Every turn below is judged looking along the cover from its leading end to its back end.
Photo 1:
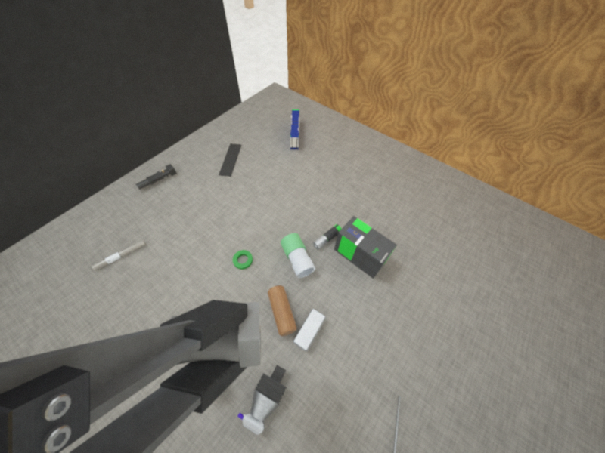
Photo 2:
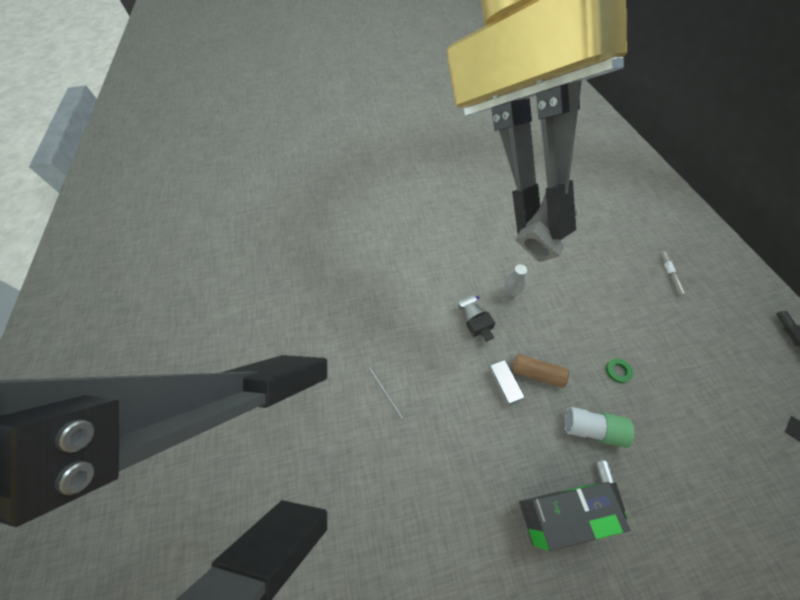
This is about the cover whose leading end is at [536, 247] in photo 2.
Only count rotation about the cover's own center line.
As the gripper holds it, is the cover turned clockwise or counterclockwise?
Counterclockwise
